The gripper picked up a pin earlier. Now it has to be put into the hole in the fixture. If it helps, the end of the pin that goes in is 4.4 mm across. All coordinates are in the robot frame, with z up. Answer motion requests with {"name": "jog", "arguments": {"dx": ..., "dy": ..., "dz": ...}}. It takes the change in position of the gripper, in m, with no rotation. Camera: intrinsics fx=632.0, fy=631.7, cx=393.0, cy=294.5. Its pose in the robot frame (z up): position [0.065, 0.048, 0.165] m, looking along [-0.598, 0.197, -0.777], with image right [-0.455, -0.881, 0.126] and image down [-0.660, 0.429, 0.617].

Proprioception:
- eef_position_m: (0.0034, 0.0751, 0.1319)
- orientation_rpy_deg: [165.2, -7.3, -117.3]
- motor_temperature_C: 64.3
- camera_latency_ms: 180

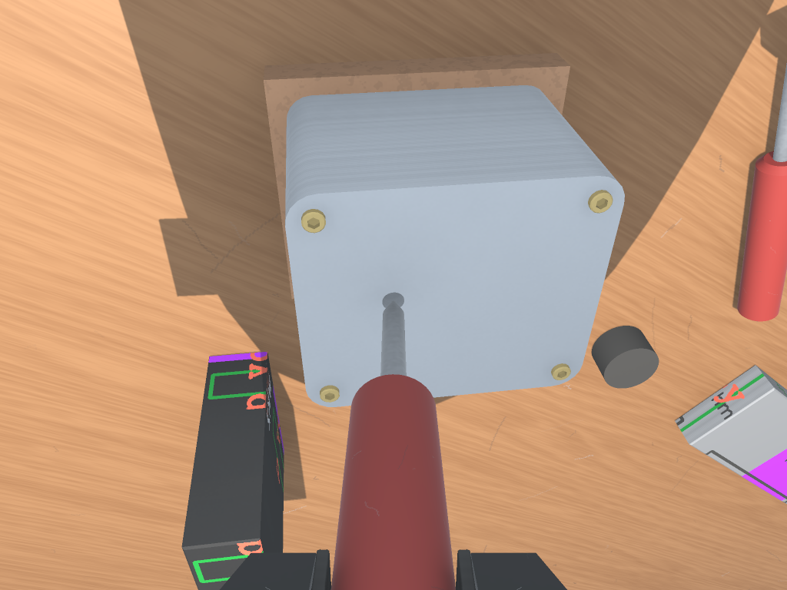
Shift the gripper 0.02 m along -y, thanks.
{"name": "jog", "arguments": {"dx": 0.0000, "dy": -0.0200, "dz": 0.0000}}

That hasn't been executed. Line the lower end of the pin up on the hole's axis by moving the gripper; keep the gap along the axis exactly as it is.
{"name": "jog", "arguments": {"dx": 0.0000, "dy": 0.0000, "dz": 0.0000}}
